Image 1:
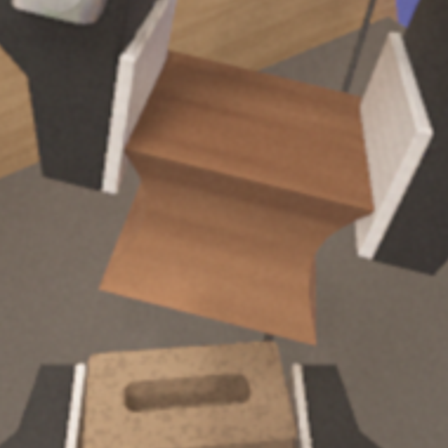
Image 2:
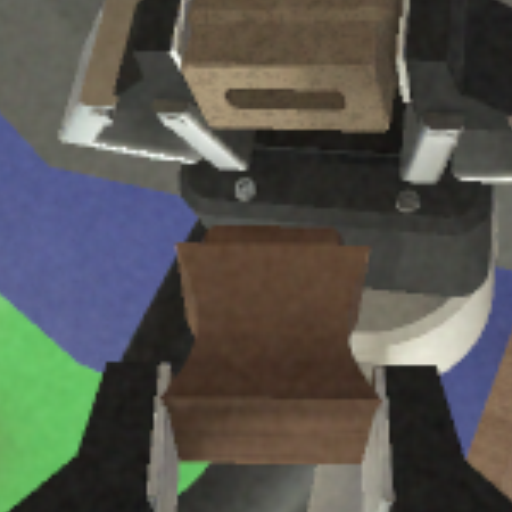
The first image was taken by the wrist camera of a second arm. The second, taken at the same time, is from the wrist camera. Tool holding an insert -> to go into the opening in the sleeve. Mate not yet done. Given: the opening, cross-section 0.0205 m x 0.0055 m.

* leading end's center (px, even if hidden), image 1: [206, 291]
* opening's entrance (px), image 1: [187, 392]
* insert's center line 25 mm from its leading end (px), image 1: [249, 143]
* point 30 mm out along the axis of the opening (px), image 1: [183, 263]
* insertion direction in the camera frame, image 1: [0.01, 0.81, 0.59]
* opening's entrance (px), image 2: [284, 99]
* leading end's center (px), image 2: [273, 234]
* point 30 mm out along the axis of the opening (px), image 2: [244, 265]
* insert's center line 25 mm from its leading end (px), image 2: [271, 405]
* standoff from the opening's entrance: 24.6 mm
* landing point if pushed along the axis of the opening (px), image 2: [303, 101]
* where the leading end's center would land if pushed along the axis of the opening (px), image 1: [206, 393]
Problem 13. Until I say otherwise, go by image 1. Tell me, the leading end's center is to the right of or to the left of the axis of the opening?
right
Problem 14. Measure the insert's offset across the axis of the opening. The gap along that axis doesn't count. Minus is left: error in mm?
3.1 mm
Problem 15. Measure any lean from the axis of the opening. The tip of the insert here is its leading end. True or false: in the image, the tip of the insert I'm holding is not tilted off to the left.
False
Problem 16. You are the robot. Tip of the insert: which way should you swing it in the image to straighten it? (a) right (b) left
a
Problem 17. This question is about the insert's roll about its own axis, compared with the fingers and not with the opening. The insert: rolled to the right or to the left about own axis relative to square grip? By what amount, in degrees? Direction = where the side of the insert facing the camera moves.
0.0°
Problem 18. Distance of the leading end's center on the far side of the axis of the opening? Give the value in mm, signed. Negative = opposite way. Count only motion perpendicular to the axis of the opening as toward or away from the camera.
-0.2
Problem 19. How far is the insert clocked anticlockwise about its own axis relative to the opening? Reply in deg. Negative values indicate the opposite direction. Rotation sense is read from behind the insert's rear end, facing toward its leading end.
-14.0
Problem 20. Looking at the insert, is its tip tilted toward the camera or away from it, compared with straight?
toward
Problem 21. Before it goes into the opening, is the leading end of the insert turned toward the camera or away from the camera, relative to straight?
toward
